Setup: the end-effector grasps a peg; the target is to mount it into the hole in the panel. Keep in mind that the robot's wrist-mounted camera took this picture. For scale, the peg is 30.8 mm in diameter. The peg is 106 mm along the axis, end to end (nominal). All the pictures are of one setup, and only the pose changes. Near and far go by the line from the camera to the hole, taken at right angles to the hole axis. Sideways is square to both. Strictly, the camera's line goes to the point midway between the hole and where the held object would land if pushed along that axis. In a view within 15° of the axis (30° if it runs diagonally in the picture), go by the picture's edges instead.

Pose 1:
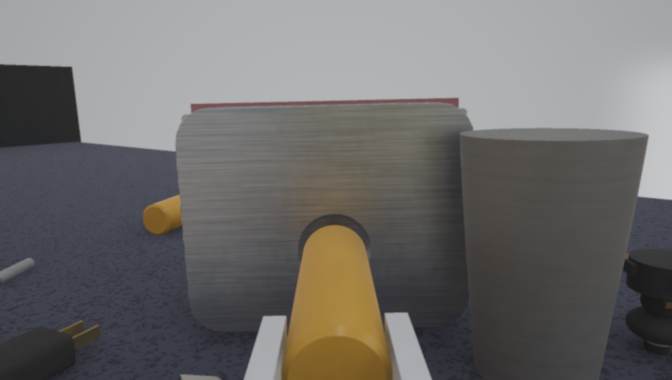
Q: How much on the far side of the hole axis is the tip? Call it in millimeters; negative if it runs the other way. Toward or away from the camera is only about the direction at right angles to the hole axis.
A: -1

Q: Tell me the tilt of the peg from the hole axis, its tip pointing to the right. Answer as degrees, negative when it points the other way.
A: 0

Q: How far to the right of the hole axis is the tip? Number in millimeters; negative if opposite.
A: 0
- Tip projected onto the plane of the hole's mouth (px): (334, 248)
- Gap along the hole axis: 10 mm

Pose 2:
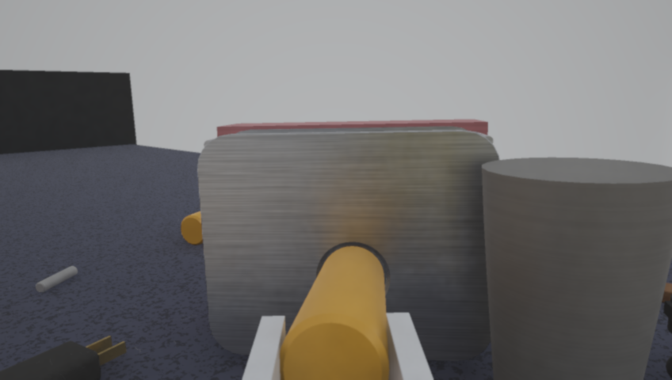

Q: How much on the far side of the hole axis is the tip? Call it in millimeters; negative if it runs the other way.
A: -2
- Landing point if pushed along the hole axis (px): (353, 273)
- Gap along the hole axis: 5 mm

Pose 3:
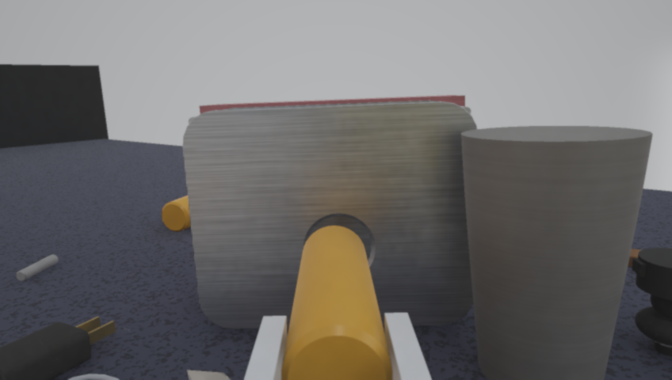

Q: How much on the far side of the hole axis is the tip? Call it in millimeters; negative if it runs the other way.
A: -1

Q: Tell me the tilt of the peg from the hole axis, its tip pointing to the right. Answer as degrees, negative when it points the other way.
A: -3

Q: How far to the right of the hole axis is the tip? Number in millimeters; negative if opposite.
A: -2
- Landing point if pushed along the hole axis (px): (335, 246)
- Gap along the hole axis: 13 mm

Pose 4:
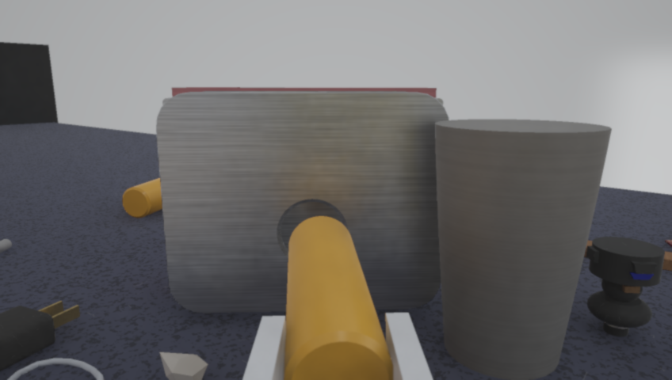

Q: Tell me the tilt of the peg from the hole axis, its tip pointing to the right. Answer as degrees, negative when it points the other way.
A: -2

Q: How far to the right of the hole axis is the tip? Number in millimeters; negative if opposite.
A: +4
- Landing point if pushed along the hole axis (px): (320, 233)
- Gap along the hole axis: 19 mm

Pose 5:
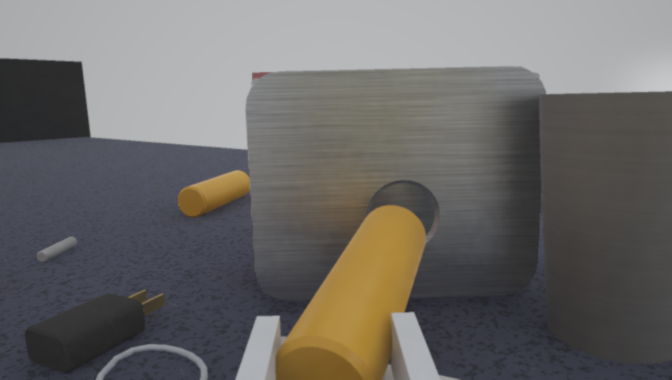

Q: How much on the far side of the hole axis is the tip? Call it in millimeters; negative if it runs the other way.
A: +1

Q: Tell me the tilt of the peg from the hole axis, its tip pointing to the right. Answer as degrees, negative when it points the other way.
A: +20

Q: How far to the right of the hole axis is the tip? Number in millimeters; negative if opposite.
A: -8
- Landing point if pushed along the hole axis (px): (389, 225)
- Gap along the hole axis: 16 mm

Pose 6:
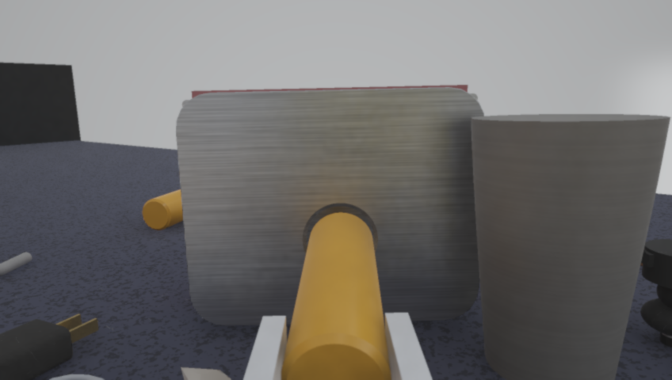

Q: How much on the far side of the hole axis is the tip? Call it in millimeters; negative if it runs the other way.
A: 0

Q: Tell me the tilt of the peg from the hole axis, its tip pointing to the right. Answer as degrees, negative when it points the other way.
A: +2

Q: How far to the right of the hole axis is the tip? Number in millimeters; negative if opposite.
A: 0
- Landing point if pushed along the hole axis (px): (340, 239)
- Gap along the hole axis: 4 mm

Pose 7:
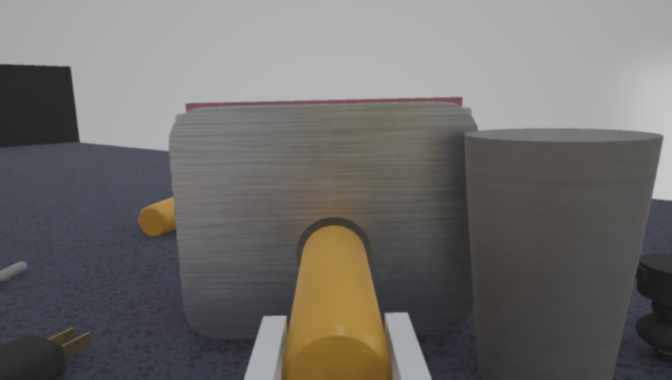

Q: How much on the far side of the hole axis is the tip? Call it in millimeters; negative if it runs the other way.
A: 0

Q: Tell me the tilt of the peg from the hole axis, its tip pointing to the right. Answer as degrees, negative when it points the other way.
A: 0

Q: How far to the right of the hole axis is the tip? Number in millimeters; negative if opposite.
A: 0
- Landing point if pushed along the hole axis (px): (334, 254)
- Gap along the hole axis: 1 mm

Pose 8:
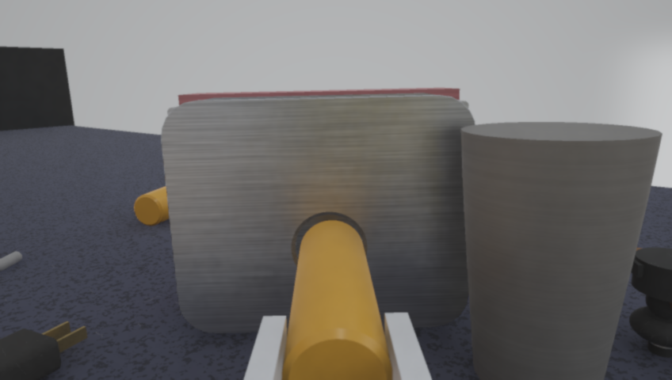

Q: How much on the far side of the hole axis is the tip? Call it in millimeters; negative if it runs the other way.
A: 0

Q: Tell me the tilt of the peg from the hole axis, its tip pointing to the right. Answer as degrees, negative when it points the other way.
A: 0

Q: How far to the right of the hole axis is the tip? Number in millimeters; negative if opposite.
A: +1
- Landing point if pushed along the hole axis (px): (331, 248)
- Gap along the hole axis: 1 mm
